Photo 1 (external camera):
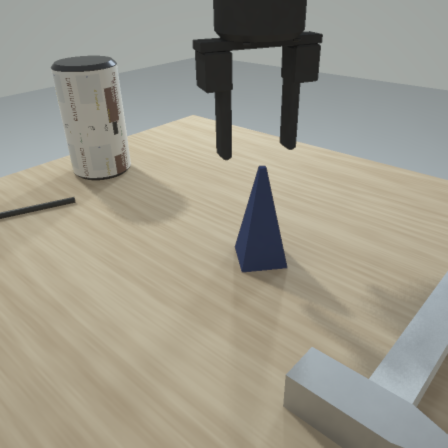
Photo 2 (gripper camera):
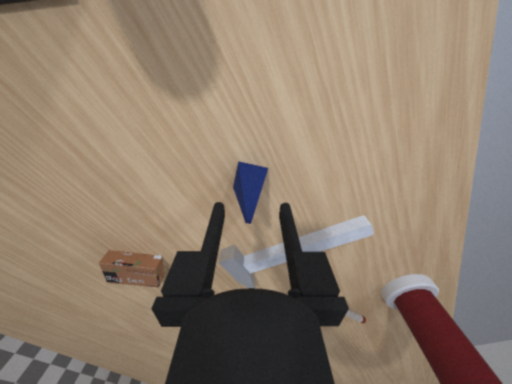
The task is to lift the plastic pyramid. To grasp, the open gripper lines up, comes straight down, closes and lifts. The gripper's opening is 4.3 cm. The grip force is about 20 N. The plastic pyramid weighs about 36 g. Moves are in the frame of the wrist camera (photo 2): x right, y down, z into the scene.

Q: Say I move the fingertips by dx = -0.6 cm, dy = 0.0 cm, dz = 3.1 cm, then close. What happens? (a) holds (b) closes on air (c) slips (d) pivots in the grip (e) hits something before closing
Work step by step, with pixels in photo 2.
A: Open fingertips: [224, 206] and [268, 206]
Their height above the table: 5.7 cm
Way in: clear.
The fingers overlap it by 2.1 cm from their tips.
Width at the pads: 1.4 cm
Once gripped, the pads press on it about 10° from head-on.
Weight: about 36 g
Center of mass: [249, 187], 0.0 cm horizontally from the middle of where it's gripped
The pads can hold that.
Answer: a
